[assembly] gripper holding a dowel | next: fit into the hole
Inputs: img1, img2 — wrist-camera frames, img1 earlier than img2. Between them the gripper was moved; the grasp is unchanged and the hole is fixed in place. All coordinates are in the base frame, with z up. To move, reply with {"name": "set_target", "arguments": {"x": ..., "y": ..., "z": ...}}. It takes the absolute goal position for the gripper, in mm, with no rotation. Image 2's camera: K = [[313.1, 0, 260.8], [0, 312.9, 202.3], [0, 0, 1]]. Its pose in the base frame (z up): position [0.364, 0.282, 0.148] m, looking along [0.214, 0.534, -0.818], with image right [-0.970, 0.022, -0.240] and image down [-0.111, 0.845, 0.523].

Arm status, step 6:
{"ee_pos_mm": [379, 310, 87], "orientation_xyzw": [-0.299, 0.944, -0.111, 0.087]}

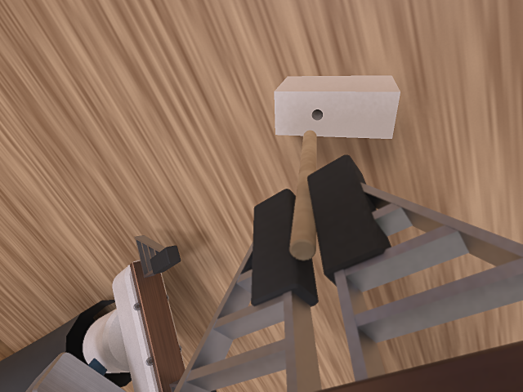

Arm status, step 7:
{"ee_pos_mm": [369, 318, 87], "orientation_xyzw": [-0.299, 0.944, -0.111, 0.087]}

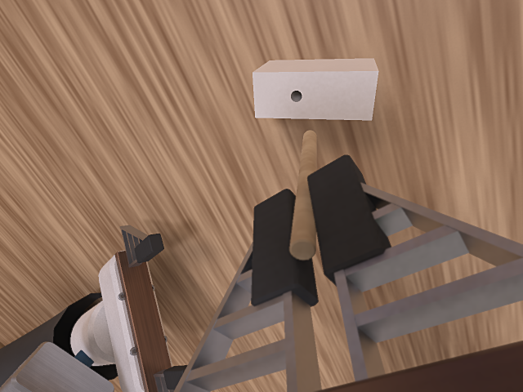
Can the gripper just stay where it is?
{"name": "set_target", "arguments": {"x": 369, "y": 318, "z": 87}}
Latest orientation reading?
[-0.299, 0.944, -0.111, 0.087]
